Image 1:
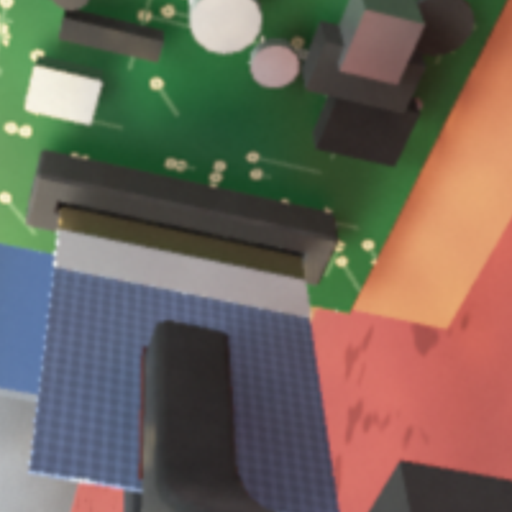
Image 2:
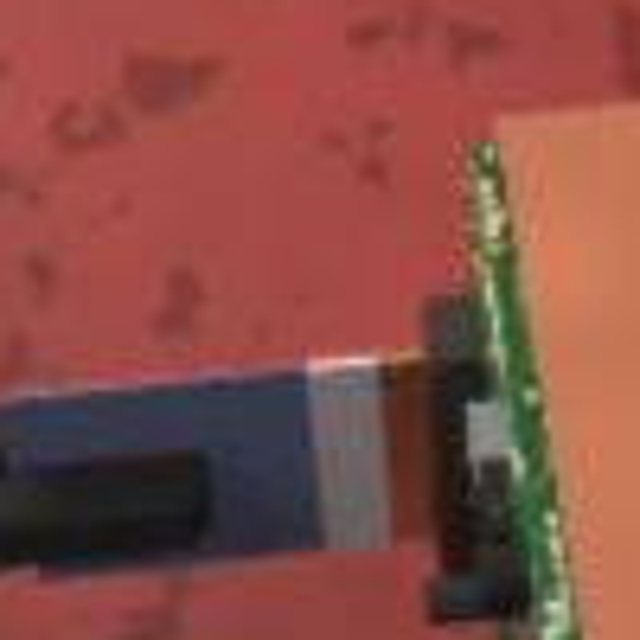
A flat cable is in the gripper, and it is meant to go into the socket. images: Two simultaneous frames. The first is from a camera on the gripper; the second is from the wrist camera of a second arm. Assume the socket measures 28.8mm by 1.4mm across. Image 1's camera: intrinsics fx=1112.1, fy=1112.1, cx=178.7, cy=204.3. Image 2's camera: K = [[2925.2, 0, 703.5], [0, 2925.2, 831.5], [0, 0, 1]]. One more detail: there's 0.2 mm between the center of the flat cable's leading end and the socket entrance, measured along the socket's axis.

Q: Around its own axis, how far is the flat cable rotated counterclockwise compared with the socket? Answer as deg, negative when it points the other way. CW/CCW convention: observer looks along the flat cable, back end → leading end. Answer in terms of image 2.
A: 0
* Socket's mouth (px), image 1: [183, 234]
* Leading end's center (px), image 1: [183, 234]
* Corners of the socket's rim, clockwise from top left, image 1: [59, 202], [306, 255], [302, 263], [56, 212]
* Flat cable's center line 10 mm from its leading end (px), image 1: [184, 294]
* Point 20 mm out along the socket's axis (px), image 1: [186, 361]
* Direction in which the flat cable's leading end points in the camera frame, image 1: [-0.01, -0.61, 0.79]
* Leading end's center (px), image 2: [428, 449]
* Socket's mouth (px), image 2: [430, 449]
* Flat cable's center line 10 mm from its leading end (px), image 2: [316, 461]
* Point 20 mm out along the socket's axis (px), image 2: [205, 473]
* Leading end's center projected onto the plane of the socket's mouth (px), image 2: [430, 449]
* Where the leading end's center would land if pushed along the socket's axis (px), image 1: [183, 234]
